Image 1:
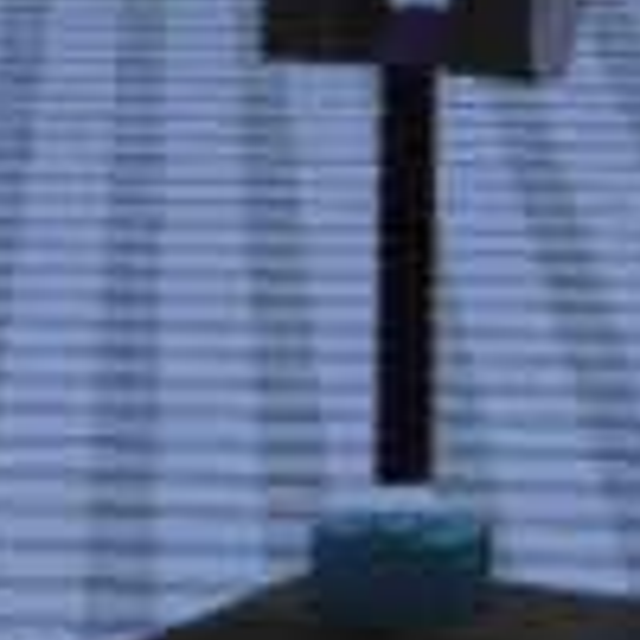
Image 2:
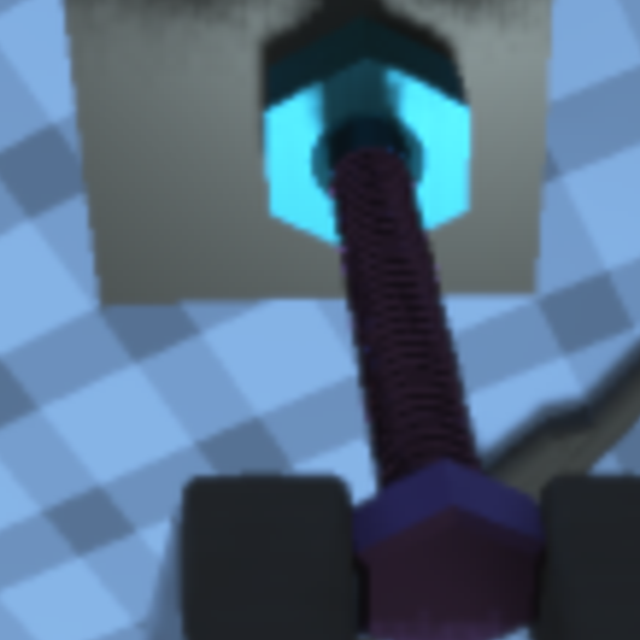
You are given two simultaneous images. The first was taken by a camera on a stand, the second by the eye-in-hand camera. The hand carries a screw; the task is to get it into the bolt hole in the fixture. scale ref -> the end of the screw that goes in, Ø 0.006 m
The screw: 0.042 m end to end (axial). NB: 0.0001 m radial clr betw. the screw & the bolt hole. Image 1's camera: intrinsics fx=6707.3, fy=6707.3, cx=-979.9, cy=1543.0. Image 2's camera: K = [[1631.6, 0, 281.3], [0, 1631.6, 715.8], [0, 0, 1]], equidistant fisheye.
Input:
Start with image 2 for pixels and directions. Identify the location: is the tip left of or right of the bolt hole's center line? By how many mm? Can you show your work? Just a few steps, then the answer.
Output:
Tip at (370, 182), bolt hole at (368, 161)
Gap along the axis ≈ 4.3 mm
Pushed straight in, it lands at (368, 153)
Its miss has a component of 0.8 px right
Scale that way ≈ 14.0 px/mm
Offset = 0.8 / 14.0 = 0.1 mm
=> 0.1 mm right
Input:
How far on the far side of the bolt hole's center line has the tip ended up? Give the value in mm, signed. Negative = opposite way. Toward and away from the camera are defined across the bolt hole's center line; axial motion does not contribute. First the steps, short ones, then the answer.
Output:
Image 2: tip at (370, 182), bolt hole at (368, 161)
Image 1: tip at (403, 481), bolt hole at (403, 526)
Let g be the gap along the axis, d the offset away from image 2's camera, and s the offset to the right in image 2
s ≈ 0.1 mm
In image 2 it looks 1.4 mm out along the axis: 0.47 g + 0.88 d = 1.4
In image 1 it looks 4.1 mm out along the axis: 0.98 g + 0.19 d + 0.07 s = 4.1
Solving: g = 4.3 mm, d = -0.7 mm
=> -0.7
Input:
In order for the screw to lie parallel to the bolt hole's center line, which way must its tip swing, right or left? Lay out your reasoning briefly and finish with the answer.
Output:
Tip at (370, 182)
30 mm back along its center line: (422, 442)
If it were straight, that would be at (391, 444)
The difference has a component of 30.7 px right
At about 18.26 px/mm, that's 30.7 / 18.26 = 1.7 mm
Its tail end leans asin(1.7 / 30) = 3° that way, so its tip points left
=> right
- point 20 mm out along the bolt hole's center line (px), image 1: (417, 308)
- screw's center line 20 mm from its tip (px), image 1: (406, 261)
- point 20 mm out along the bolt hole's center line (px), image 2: (380, 312)
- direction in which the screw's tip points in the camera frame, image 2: [-0.05, -0.73, 0.68]
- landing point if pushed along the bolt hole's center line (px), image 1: (400, 527)
